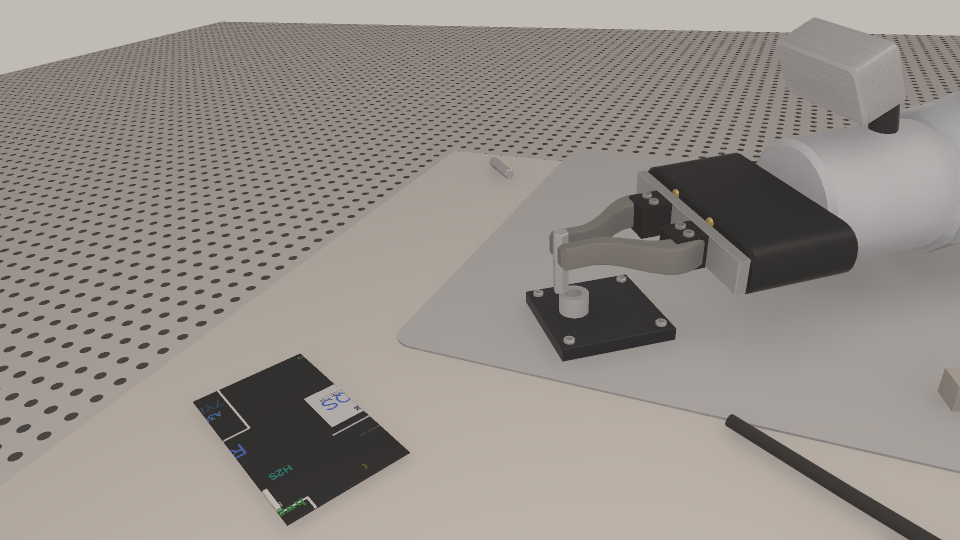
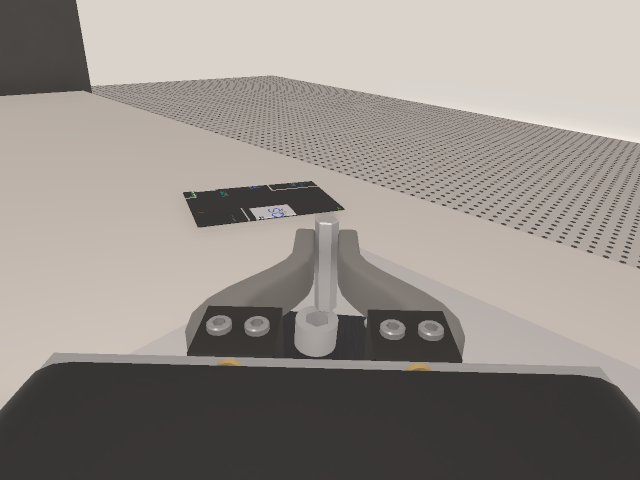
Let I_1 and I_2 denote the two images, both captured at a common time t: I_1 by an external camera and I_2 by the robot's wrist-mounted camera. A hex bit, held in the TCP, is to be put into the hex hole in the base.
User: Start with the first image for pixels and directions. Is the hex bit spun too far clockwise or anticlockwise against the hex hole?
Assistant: anticlockwise
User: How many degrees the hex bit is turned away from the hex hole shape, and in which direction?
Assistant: 22° counterclockwise
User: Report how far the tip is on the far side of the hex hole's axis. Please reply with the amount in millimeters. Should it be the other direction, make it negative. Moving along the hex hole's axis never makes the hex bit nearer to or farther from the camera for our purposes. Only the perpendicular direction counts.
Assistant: 0
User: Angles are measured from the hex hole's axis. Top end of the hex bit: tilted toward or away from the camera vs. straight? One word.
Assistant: toward
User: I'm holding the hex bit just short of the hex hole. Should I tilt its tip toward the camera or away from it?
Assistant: Toward the camera.
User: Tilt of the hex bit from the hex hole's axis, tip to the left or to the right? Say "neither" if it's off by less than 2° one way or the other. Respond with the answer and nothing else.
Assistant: neither
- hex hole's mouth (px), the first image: [574, 292]
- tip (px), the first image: [561, 290]
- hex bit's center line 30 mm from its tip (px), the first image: [560, 240]
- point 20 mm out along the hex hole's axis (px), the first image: [574, 258]
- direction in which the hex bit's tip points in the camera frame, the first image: [0.07, 0.84, 0.53]
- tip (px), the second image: [325, 307]
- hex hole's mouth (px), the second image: [317, 318]
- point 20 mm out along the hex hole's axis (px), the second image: [321, 270]
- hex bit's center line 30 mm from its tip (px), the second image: [326, 232]
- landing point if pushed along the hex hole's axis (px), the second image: [325, 308]
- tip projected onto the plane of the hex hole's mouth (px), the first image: [561, 292]
